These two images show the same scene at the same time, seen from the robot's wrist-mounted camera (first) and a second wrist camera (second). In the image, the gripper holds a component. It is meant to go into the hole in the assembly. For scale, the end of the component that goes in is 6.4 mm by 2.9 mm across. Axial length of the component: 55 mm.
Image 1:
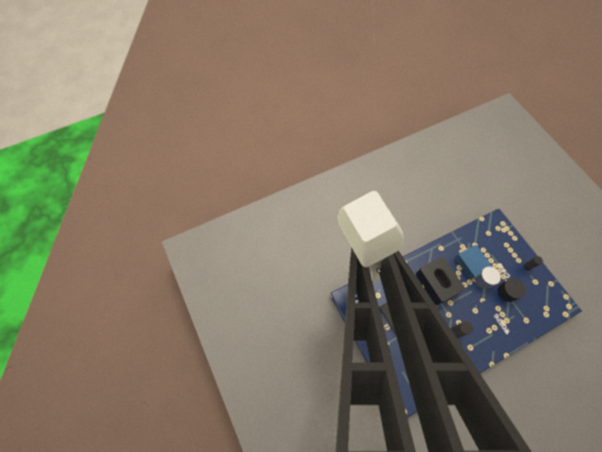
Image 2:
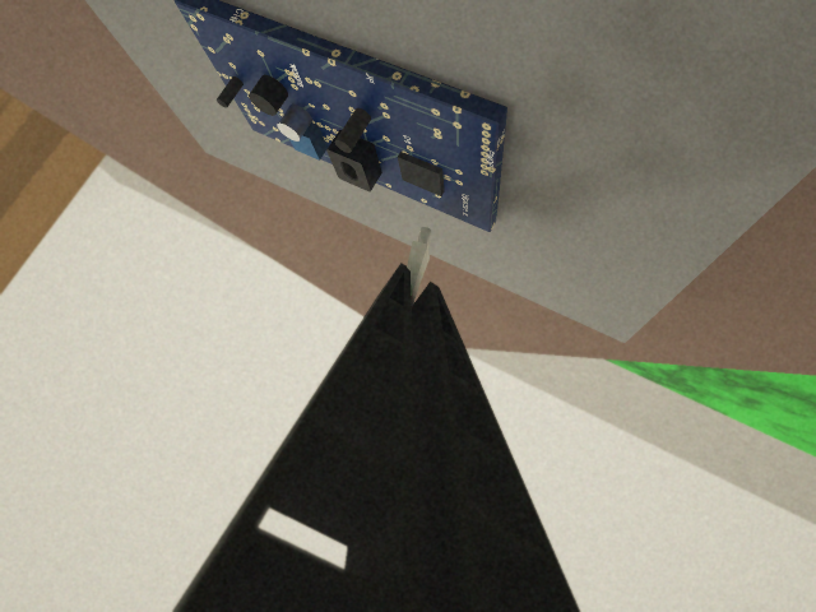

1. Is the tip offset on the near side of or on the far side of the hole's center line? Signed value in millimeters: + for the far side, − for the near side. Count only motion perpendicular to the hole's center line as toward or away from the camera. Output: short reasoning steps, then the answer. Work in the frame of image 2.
Image 2: tip at (426,232), hole at (349,171)
Image 1: tip at (371,271), hole at (442,278)
Let g be the gap along the axis, d the offset away from image 2's camera, and s the offset to the right in image 2
s ≈ 24.3 mm
In image 2 it looks 2.0 mm out along the axis: 0.93 g + 0.37 d - 0.03 s = 2.0
In image 1 it looks -16.5 mm across the axis (down is positive): -0.85 d - 0.53 s = -16.5
Solving: g = 1.2 mm, d = 4.3 mm
So: 4.3
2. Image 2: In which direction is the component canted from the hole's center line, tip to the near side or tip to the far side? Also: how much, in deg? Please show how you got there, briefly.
Tip at (426,232)
10 mm back along its center line: (416,267)
If it were straight, that would be at (408,264)
The difference has a component of 1.0 px to the near side
At about 1.19 px/mm, that's 1.0 / 1.19 = 0.8 mm
Its tail end leans asin(0.8 / 10) = 5° that way, so its tip points to the far side
So: 5° to the far side
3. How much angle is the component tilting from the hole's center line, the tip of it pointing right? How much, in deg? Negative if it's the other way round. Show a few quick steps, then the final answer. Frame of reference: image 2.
Tip at (426,232)
10 mm back along its center line: (416,267)
If it were straight, that would be at (408,264)
The difference has a component of 8.0 px right
At about 3.93 px/mm, that's 8.0 / 3.93 = 2.0 mm
Its tail end leans asin(2.0 / 10) = 12° that way, so its tip points left
So: -12
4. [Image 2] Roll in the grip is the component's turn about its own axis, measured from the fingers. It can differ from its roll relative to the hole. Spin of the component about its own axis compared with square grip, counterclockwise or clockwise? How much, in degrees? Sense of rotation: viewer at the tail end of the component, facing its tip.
26° counterclockwise
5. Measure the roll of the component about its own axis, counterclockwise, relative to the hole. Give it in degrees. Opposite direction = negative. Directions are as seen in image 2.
-1
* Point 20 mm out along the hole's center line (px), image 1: (466,258)
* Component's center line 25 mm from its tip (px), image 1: (370,252)
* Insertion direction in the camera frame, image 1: [-0.02, 0.42, 0.91]
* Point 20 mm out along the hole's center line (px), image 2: (307,238)
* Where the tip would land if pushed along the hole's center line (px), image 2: (428,228)
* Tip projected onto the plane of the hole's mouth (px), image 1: (370,272)
